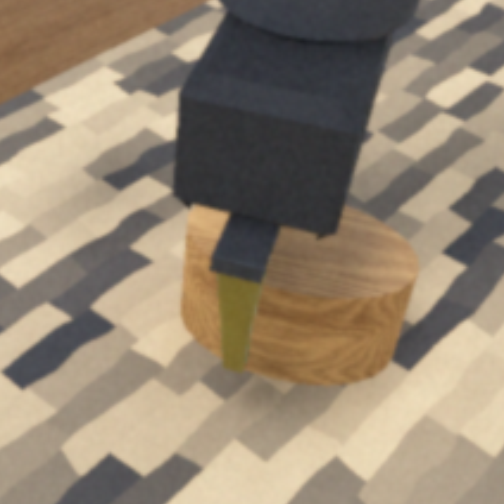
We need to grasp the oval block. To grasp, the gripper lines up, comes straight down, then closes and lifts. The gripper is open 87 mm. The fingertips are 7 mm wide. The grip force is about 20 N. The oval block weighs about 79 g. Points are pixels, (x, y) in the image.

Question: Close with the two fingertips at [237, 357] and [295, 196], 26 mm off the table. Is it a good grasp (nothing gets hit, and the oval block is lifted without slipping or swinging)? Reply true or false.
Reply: true
